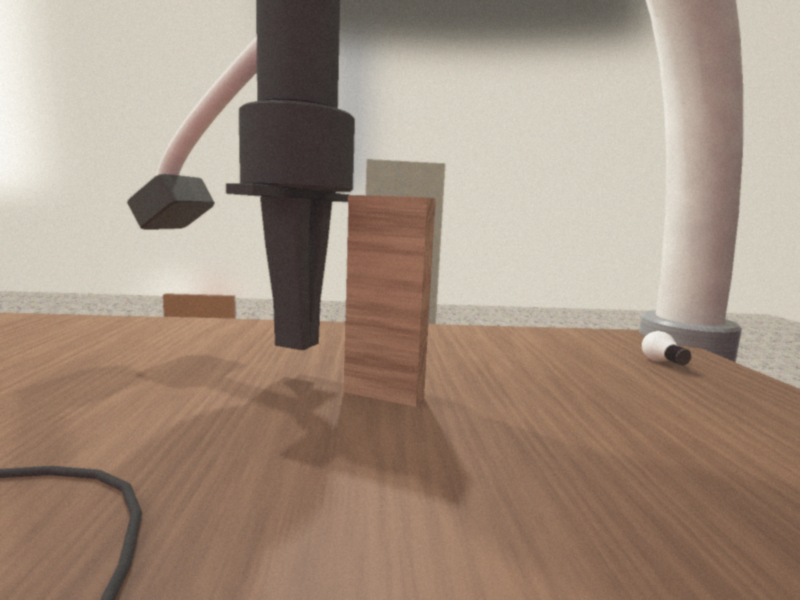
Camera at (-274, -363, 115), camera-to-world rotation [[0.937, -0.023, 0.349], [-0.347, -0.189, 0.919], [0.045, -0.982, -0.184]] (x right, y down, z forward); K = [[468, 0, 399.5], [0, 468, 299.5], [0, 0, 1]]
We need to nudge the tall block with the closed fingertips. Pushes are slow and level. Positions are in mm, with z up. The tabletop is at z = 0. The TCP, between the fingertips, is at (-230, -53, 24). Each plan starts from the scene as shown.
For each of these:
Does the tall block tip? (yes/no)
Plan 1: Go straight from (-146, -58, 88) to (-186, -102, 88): yes
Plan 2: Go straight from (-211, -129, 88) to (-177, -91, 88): yes
